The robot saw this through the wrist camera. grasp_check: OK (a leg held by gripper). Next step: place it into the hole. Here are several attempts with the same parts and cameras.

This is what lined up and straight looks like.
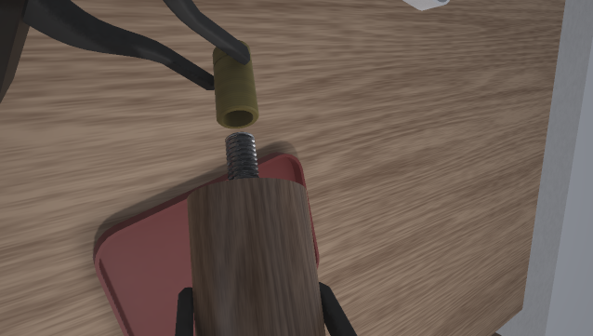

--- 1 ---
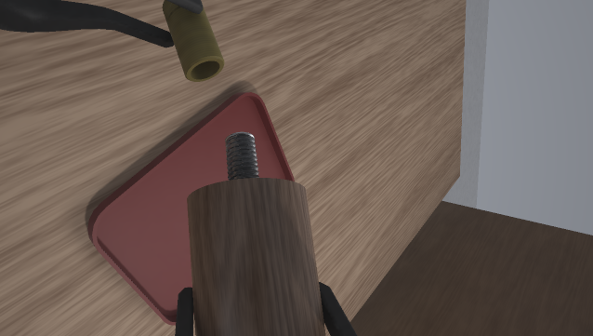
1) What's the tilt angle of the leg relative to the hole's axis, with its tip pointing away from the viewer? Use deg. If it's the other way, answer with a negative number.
12.6

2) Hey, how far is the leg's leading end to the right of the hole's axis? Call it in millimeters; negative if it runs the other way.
2.4

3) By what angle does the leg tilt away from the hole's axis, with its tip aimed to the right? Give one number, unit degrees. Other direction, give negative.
13.2

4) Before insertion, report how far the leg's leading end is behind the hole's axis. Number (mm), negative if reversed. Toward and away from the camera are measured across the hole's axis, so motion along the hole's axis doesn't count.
2.3
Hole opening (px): [205, 70]
